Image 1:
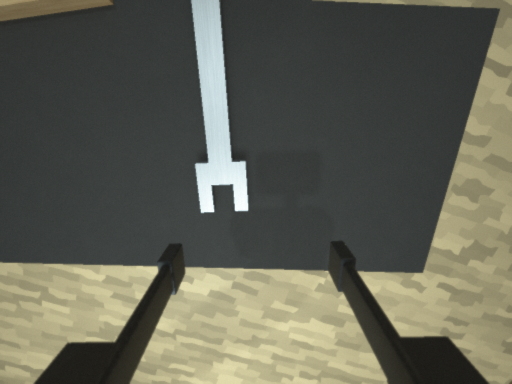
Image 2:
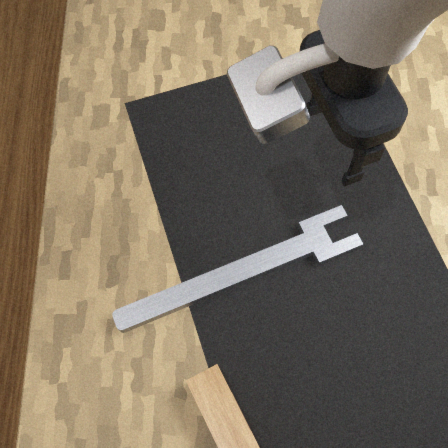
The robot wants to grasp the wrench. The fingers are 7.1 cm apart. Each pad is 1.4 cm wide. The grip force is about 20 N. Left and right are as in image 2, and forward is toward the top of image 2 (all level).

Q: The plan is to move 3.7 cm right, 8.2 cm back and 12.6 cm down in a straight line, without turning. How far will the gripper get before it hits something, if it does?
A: All the way
